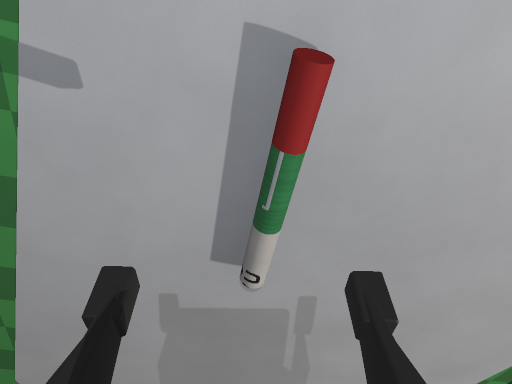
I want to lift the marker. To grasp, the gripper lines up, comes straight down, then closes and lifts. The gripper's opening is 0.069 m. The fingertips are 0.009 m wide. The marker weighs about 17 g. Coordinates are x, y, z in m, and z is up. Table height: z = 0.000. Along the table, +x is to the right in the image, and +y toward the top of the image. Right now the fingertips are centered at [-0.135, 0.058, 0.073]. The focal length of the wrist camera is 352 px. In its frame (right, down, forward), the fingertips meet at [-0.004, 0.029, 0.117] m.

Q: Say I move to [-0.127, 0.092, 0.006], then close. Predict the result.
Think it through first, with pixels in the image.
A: Open fingertips: [179, 92] and [345, 98]
Their height above the table: 0.006 m
Way in: clear.
The fingers overlap it by 0.010 m from their tips.
Width at the pads: 0.015 m
Once gripped, the pads press on it head-on.
Weight: about 17 g
Center of mass: [275, 193], 0.052 m horizontally from the middle of where it's gripped
The pads can hold that.
Answer: It's held firmly, and lifts cleanly.
